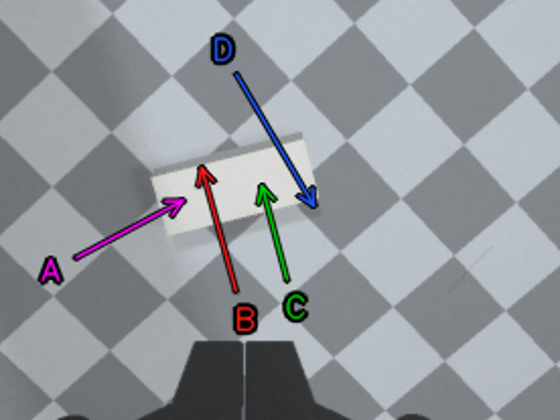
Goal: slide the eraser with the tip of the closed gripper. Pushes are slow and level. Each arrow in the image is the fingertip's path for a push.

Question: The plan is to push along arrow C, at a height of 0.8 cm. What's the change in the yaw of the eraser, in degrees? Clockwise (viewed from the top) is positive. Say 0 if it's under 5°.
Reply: -19
